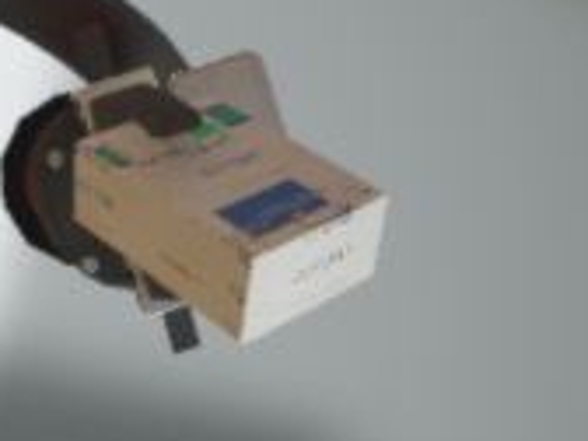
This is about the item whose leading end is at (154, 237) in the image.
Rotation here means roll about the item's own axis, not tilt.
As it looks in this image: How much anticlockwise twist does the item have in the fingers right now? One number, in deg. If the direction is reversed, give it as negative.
-32
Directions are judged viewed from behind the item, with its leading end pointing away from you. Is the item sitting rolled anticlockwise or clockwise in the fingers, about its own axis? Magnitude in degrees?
Anticlockwise, 32 degrees
